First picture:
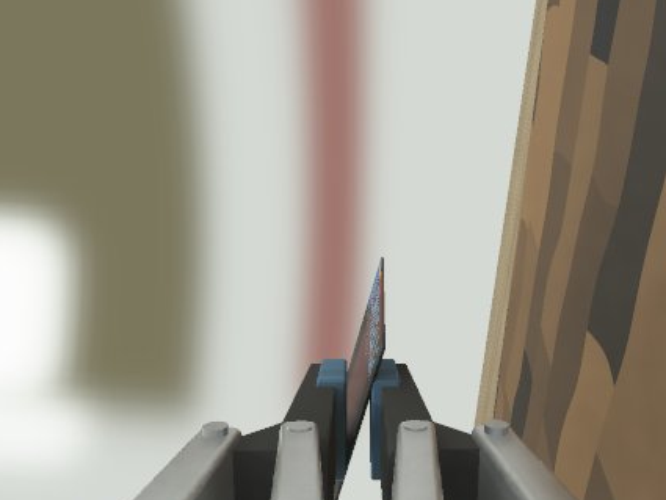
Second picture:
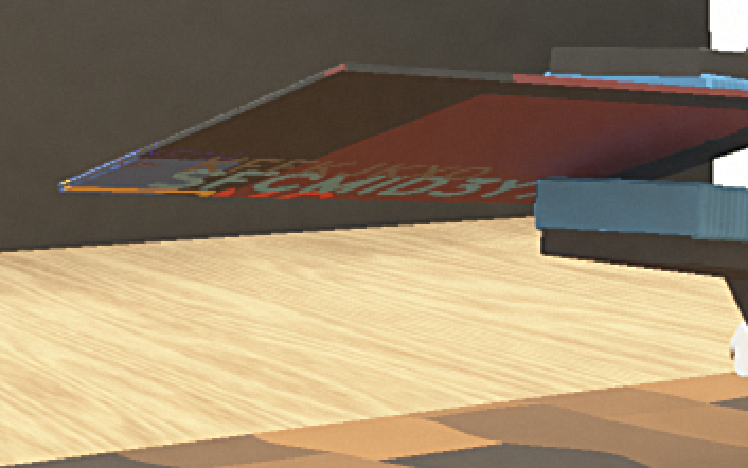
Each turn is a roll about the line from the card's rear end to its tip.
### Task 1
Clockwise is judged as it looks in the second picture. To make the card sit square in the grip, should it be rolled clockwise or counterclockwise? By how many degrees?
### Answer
15° clockwise

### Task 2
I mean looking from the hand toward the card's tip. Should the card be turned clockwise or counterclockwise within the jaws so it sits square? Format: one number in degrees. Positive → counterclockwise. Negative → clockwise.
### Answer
15

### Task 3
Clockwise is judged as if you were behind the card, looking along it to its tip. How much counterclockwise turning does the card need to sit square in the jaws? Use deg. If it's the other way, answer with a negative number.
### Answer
15

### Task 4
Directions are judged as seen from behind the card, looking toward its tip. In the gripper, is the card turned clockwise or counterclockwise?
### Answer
clockwise
